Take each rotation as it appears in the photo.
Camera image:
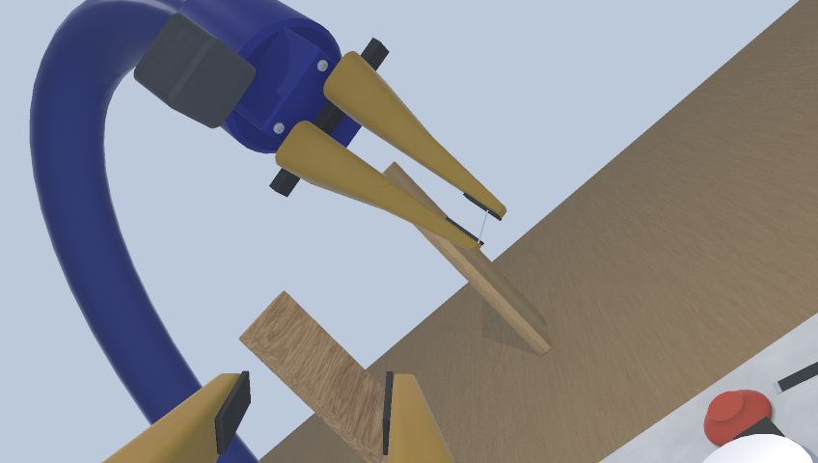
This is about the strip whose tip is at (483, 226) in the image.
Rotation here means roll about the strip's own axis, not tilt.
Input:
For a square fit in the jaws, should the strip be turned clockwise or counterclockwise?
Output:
clockwise
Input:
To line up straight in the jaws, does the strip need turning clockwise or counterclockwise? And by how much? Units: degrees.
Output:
clockwise, 20 degrees
